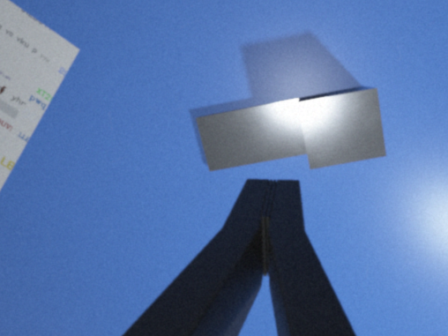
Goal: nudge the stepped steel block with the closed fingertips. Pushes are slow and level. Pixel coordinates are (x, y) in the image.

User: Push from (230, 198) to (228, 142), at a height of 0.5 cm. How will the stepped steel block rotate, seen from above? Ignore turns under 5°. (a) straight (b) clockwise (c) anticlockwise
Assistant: b
